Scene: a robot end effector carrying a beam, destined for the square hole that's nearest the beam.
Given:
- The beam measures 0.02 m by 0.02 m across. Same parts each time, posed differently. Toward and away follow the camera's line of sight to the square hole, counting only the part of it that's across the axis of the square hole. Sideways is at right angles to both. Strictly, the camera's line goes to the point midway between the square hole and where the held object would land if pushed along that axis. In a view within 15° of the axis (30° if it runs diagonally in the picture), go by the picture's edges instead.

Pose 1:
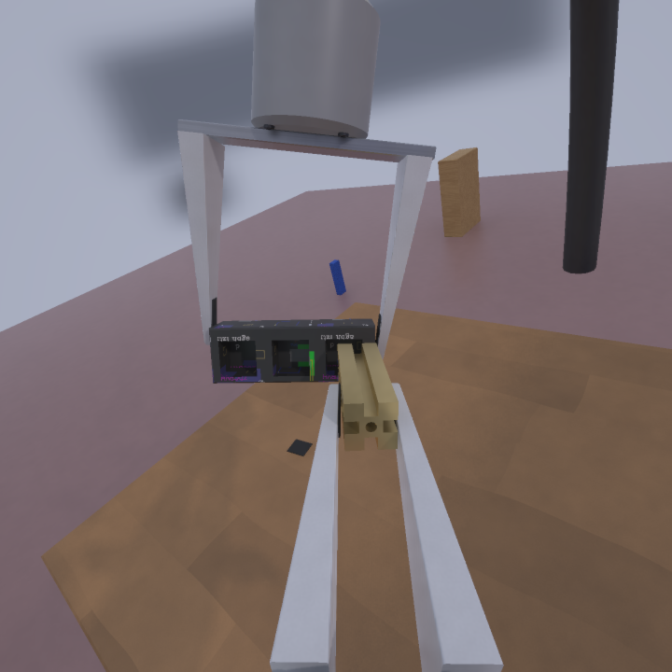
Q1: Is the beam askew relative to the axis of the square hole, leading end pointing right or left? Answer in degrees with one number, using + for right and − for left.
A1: -3
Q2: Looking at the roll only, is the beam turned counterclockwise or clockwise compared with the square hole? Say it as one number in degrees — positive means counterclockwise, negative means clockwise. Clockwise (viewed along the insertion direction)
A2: 0
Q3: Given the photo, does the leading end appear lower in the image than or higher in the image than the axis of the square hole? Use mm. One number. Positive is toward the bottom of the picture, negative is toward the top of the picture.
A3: 0
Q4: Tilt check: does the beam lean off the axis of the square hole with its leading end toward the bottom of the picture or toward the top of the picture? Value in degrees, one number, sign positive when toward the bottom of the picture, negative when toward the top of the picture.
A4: -8
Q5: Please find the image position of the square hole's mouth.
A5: x=344, y=357

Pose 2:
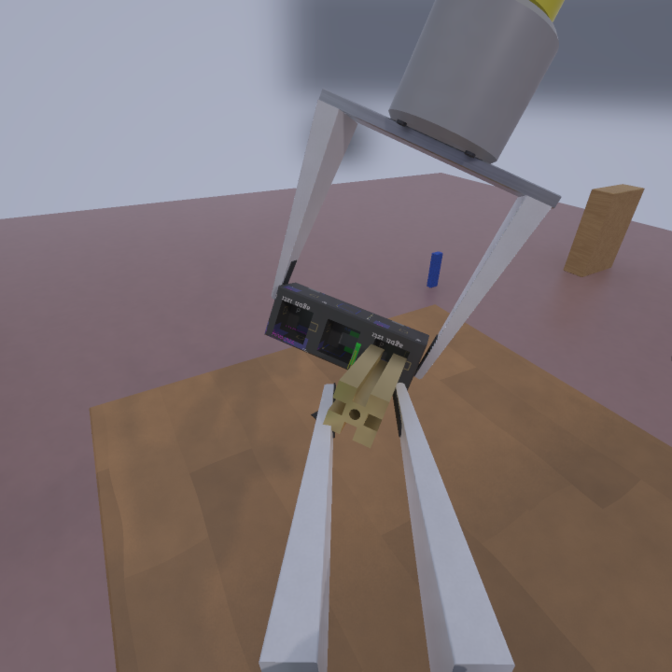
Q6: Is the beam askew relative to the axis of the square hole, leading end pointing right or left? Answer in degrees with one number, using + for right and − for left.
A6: 0
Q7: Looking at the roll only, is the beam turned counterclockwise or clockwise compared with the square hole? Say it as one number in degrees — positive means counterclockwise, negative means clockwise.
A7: 0
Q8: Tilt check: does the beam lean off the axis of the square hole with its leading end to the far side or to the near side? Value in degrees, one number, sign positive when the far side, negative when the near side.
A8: 0
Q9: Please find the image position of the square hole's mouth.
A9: x=386, y=361

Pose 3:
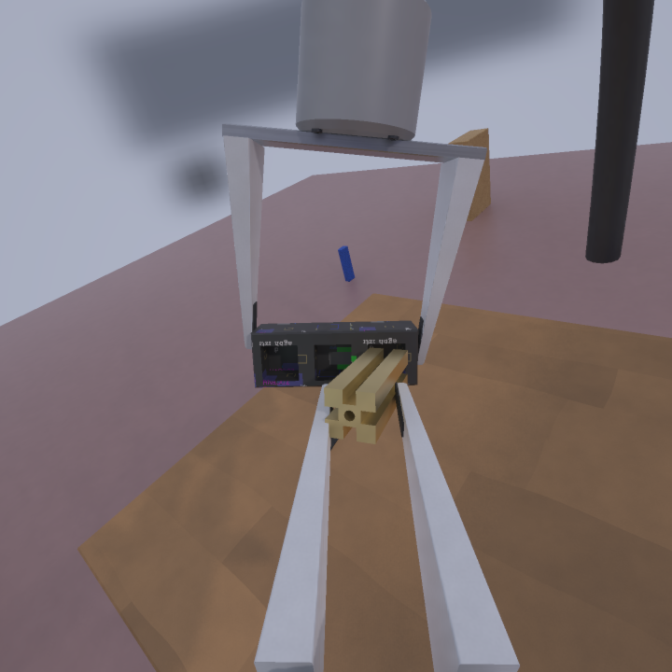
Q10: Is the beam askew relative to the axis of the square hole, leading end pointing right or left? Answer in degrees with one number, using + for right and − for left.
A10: 18
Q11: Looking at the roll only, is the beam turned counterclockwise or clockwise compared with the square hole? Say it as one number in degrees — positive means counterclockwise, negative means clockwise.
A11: 0
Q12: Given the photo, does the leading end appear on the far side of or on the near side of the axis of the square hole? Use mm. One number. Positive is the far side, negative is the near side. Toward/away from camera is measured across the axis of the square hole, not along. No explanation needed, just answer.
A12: 0
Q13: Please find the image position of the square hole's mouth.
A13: x=386, y=361

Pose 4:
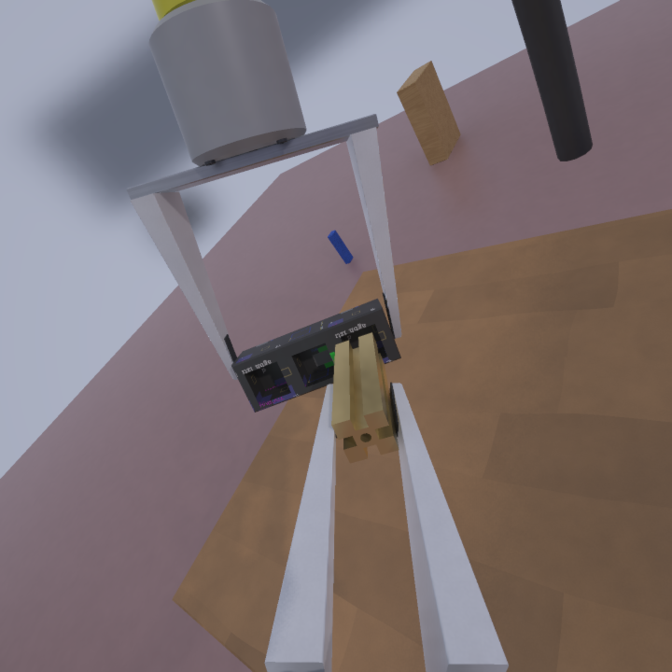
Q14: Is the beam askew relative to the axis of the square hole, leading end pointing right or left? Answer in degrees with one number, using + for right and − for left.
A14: 2
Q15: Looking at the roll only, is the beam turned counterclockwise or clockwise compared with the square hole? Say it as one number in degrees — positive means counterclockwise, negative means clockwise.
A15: -1
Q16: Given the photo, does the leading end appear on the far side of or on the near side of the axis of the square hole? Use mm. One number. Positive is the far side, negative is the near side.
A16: 0
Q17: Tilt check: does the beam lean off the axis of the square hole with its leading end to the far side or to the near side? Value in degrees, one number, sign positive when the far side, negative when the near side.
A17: -11
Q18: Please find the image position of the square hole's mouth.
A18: x=364, y=347

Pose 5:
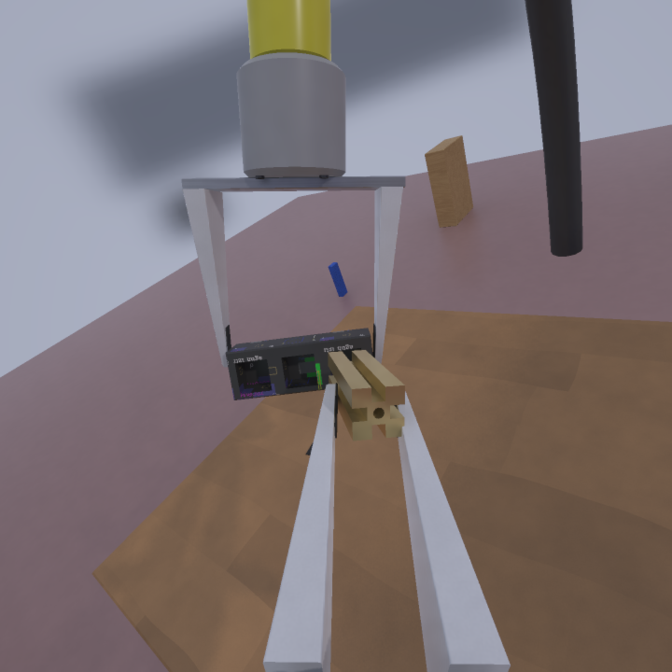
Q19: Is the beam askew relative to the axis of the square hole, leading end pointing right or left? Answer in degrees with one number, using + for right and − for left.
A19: -10
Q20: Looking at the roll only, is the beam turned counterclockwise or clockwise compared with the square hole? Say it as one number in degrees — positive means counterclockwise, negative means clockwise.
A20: -6
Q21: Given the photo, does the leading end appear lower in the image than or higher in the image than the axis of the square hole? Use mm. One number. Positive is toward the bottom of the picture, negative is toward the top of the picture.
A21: -8
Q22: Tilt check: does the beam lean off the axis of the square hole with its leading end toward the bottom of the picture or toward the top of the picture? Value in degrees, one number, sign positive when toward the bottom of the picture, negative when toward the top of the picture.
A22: 1
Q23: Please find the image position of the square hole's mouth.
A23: x=346, y=365

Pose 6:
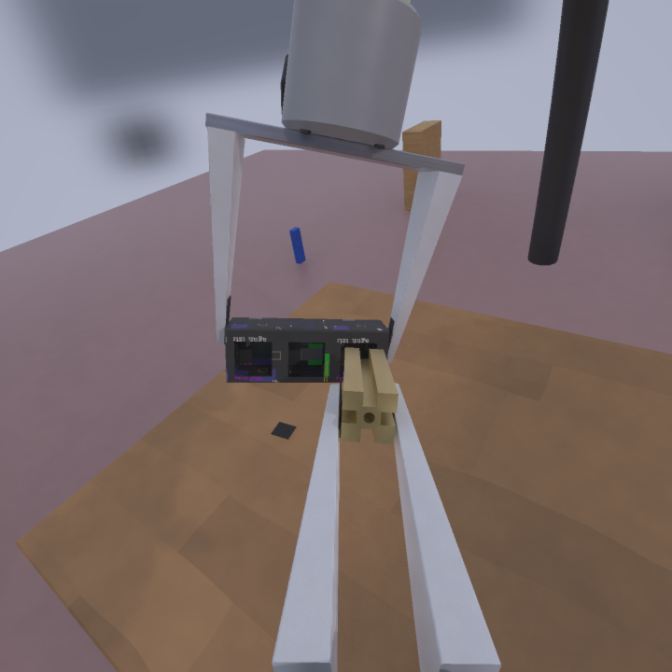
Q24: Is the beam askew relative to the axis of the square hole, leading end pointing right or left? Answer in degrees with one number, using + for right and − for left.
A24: 5
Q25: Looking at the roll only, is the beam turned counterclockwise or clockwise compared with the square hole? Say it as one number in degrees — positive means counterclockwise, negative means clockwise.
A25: -1
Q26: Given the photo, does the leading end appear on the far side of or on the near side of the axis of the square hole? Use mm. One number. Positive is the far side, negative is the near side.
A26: -2
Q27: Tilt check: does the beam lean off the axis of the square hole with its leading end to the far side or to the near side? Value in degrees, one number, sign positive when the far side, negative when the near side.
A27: 5
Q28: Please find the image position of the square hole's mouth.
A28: x=358, y=360

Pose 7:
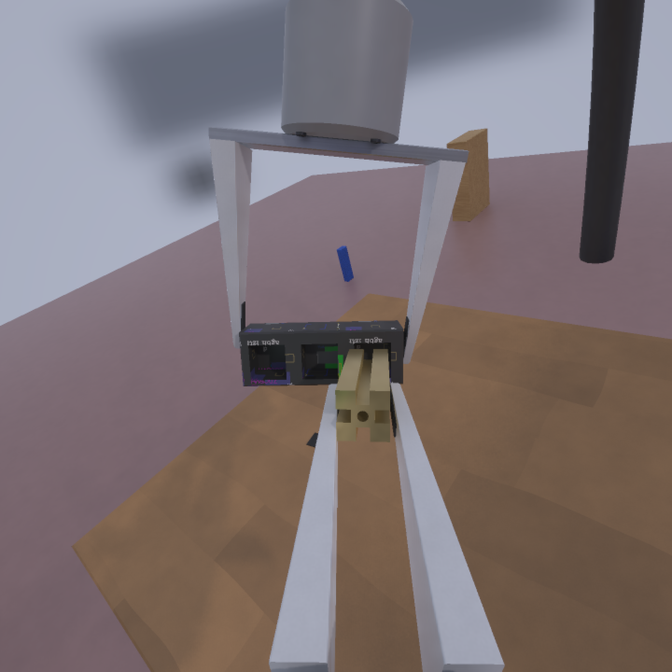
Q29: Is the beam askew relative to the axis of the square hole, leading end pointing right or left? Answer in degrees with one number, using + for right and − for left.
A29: 4
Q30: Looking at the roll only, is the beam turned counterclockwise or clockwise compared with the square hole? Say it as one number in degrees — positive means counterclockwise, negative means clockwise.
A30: 0
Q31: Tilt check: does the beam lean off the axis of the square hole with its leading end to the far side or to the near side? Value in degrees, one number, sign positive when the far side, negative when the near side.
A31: 2
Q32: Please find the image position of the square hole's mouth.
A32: x=372, y=360

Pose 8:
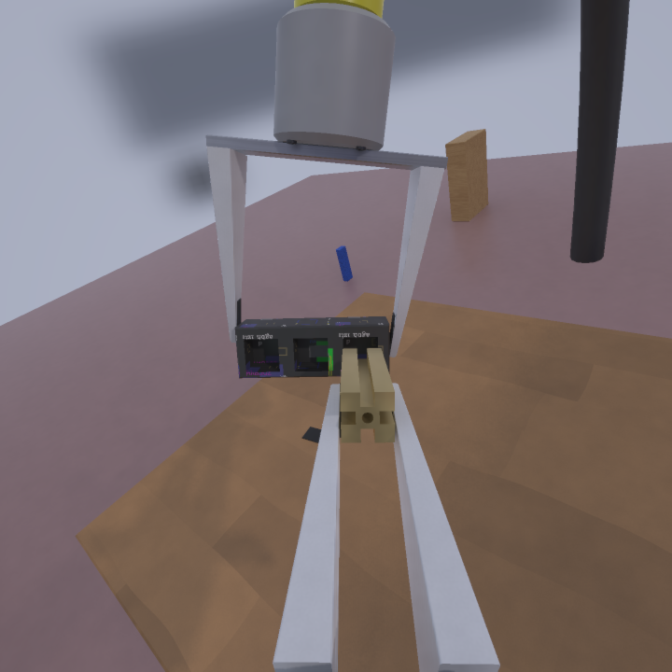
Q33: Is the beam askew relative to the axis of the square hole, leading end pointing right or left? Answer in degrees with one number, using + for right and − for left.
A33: 0
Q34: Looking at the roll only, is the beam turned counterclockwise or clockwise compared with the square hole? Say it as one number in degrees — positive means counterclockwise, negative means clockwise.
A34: 0
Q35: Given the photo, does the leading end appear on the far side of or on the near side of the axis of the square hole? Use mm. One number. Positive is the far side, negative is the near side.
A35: 0
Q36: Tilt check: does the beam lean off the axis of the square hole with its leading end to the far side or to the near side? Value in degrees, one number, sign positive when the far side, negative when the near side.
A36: 0
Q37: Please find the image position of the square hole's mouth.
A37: x=360, y=354
